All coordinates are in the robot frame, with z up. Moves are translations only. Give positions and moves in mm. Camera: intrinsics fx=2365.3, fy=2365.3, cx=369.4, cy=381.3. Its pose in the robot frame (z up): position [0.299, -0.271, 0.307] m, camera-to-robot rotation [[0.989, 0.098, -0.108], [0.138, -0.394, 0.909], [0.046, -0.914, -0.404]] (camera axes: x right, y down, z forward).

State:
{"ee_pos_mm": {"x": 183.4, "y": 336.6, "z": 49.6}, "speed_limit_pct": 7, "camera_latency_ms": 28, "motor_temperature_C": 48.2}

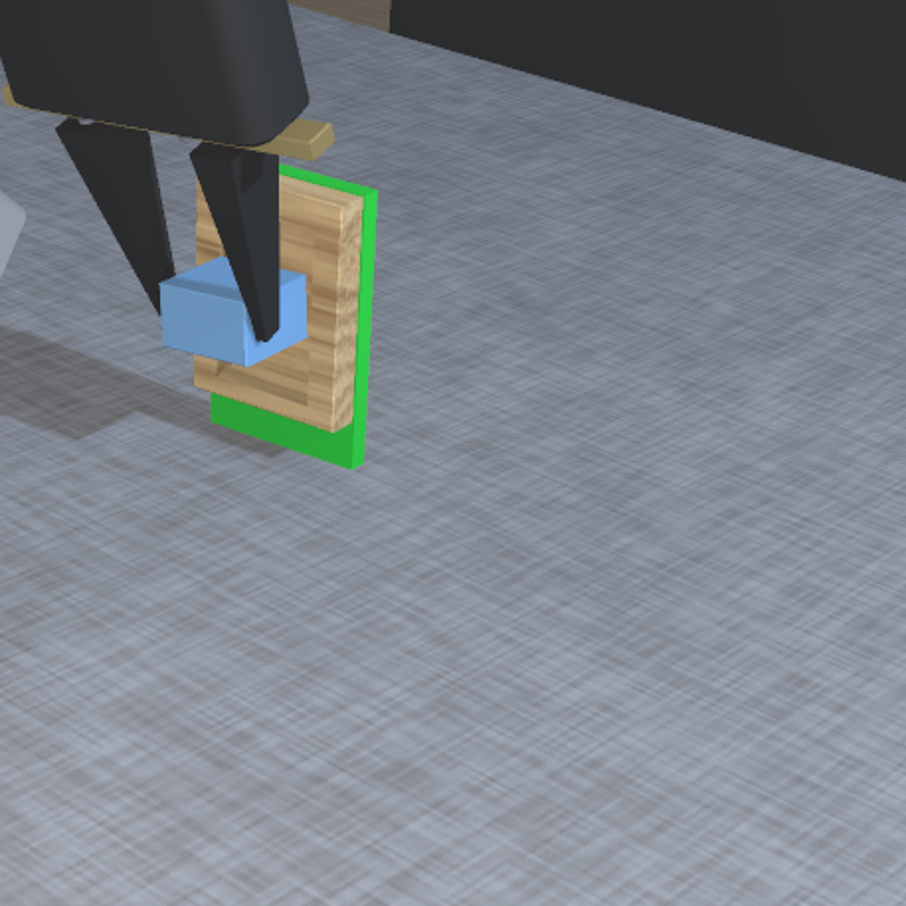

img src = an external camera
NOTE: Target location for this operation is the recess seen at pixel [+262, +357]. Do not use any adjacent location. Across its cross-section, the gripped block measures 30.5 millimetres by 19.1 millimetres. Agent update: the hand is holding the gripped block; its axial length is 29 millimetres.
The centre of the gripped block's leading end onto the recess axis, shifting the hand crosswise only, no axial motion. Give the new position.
{"x": 183.2, "y": 336.7, "z": 30.2}
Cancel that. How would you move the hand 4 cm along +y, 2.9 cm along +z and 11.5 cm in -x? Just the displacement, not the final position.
{"x": -115.0, "y": 40.0, "z": 29.0}
